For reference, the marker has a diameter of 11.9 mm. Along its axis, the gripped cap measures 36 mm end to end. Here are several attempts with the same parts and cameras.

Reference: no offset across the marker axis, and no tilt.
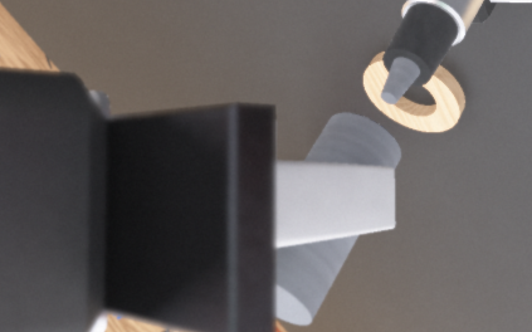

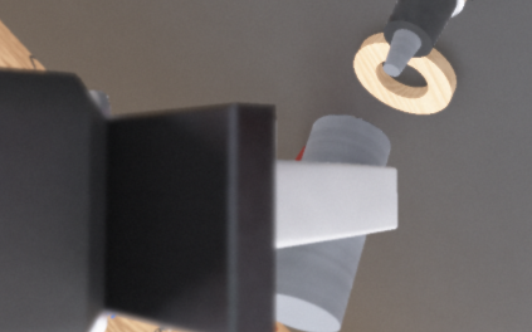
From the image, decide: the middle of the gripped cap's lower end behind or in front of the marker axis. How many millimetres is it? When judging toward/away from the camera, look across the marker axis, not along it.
Behind, 3.0 mm
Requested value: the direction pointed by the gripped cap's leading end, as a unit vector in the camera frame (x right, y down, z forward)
[0.30, -0.80, 0.52]

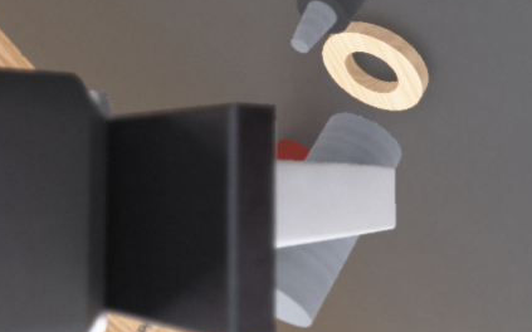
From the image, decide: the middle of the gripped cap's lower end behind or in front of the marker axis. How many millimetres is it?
Behind, 14.4 mm
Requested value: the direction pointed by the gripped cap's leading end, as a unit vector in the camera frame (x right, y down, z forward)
[0.48, -0.74, 0.46]

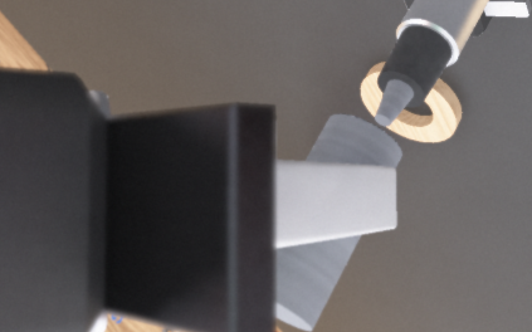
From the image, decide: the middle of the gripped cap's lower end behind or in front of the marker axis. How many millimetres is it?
In front, 5.9 mm
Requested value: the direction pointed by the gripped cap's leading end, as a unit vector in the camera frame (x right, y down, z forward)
[0.48, -0.80, 0.36]
